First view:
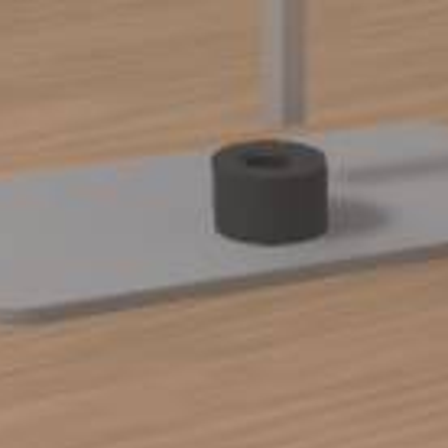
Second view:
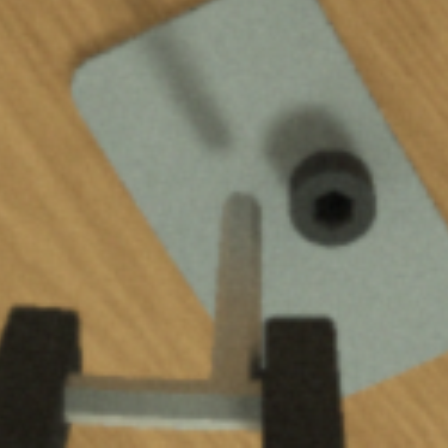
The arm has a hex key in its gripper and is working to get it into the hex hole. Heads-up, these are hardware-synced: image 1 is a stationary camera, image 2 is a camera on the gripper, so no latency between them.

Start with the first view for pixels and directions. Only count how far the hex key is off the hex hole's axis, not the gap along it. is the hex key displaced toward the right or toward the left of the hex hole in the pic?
toward the right
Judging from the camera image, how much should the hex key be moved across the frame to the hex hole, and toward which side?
2 mm toward the left
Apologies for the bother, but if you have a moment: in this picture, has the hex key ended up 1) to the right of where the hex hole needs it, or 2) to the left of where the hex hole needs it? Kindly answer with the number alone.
1
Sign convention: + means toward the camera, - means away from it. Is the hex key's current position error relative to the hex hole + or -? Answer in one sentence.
The error is -.
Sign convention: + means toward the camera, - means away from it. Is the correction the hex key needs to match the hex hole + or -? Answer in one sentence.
The correction is +.
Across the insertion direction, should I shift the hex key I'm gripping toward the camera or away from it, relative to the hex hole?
I should shift it toward the camera.
